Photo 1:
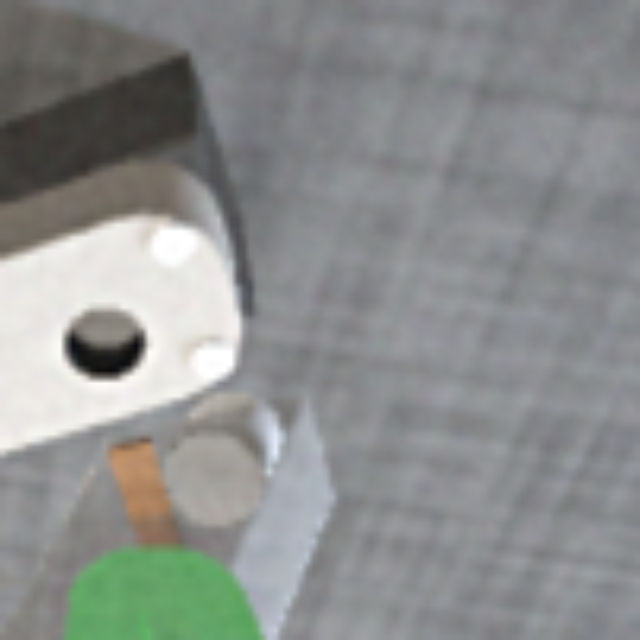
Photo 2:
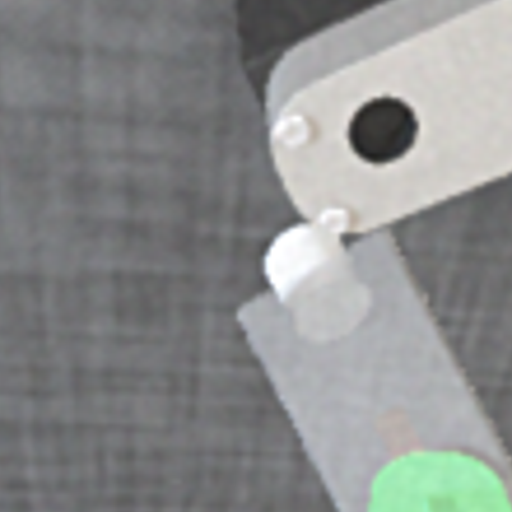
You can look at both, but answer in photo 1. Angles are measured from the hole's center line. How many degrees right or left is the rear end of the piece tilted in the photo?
14° left.
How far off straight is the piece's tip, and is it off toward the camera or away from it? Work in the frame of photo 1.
10°, away from the camera
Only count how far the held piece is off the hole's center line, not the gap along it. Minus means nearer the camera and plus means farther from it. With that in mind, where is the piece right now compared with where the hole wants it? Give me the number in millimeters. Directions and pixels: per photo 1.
-3.0 mm
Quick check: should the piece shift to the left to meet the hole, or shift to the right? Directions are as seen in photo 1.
It should shift to the left.
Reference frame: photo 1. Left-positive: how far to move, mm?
16.6 mm
